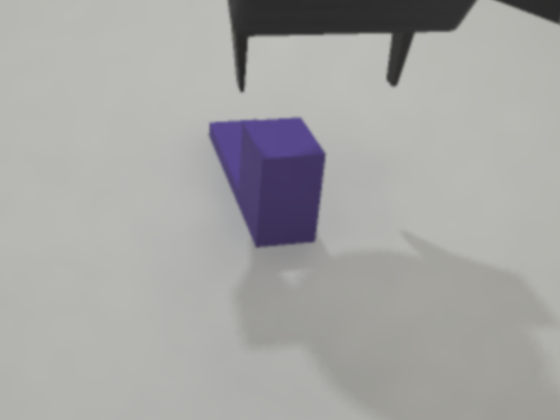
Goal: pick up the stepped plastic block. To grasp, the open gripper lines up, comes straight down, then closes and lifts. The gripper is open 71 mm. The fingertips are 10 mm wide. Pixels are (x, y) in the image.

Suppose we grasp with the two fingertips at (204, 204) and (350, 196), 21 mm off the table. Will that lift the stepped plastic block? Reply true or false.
true
